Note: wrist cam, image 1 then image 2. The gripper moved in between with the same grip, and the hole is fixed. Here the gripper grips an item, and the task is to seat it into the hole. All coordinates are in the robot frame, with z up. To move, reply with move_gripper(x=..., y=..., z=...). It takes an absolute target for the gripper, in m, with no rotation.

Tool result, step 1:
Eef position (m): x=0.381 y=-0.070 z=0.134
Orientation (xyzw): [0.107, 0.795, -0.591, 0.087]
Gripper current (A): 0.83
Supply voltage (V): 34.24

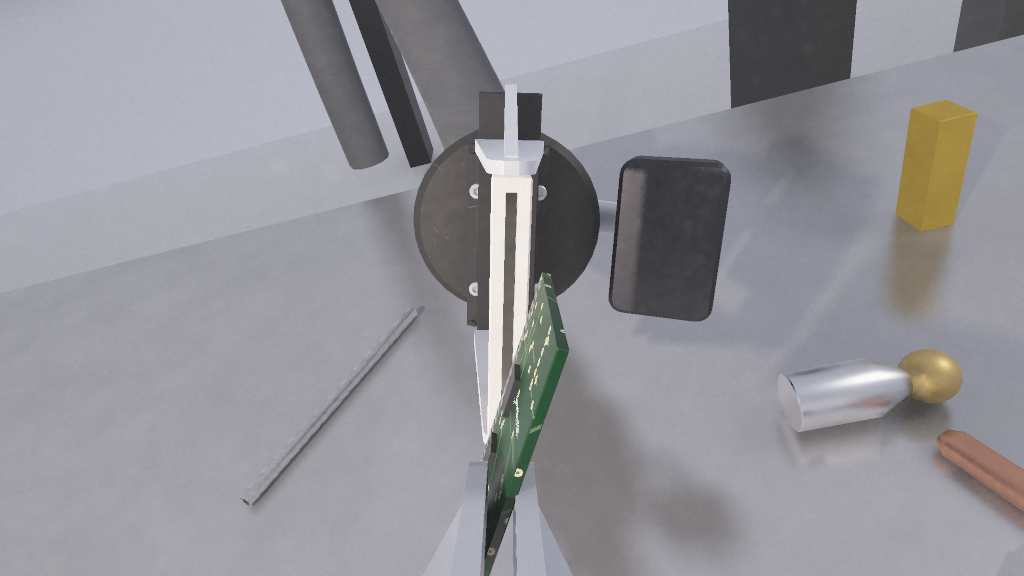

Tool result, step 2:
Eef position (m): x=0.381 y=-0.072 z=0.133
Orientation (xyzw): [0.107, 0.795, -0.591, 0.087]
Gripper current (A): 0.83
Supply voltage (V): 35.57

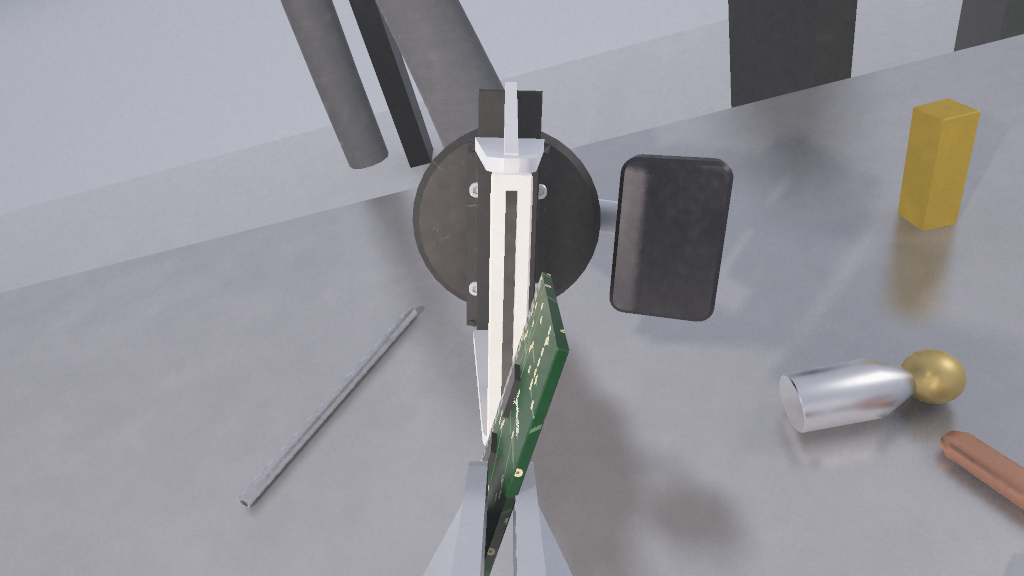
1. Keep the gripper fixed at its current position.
move_gripper(x=0.381, y=-0.072, z=0.133)
